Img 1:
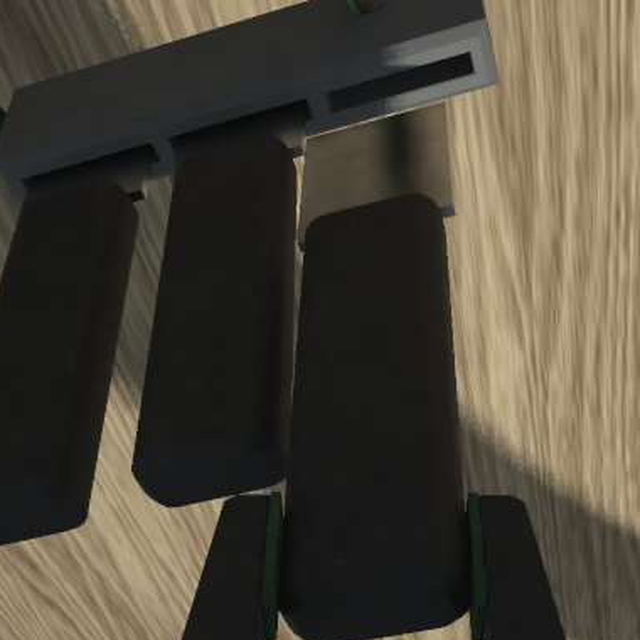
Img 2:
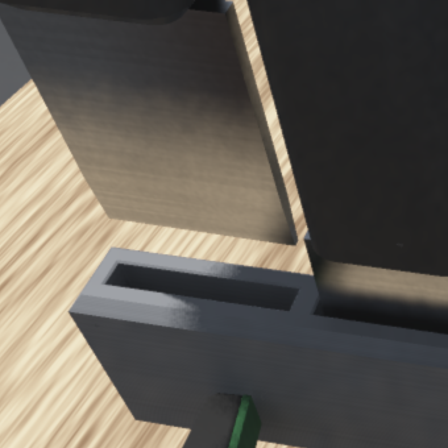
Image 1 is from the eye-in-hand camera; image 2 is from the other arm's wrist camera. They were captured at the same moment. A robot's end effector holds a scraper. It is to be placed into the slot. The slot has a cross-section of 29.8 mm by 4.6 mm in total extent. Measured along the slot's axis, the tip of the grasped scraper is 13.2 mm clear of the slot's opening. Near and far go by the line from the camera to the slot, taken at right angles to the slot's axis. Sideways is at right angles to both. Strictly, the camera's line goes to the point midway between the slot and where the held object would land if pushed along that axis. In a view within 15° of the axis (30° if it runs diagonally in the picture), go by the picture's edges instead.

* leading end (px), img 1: (376, 122)
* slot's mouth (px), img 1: (398, 84)
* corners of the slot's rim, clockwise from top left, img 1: (323, 94), (469, 52), (474, 73), (330, 114)
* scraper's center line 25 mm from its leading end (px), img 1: (375, 196)
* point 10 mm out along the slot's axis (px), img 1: (401, 111)
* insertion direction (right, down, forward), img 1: [-0.03, -0.76, 0.65]
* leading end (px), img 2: (202, 229)
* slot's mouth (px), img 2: (201, 285)
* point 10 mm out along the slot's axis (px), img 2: (180, 236)
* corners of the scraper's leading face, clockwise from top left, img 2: (112, 212), (298, 240), (295, 246), (108, 218)
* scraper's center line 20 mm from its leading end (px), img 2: (154, 110)
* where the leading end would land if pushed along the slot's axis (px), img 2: (228, 294)
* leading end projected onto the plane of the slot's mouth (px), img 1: (373, 86)
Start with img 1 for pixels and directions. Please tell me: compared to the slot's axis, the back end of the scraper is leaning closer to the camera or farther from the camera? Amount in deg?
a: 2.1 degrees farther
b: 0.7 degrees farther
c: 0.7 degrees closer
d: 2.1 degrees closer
d
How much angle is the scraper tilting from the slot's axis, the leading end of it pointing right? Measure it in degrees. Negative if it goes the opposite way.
1.8
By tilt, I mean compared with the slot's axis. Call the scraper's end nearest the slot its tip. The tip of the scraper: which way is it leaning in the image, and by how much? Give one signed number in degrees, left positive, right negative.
-1.8°
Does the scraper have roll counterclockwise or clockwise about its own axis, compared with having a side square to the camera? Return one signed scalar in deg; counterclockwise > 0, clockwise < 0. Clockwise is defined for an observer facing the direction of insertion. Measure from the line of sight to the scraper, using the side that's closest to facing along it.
16.5
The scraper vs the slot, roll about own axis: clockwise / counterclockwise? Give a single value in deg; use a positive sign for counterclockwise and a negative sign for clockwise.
0.1
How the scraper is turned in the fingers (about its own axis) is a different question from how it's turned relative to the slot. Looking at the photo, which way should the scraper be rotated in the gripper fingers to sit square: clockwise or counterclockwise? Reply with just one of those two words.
clockwise
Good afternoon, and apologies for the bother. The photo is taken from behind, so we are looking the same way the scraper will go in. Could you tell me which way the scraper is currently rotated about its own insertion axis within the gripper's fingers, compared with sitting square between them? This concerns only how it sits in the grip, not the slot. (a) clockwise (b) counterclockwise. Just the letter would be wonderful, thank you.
b
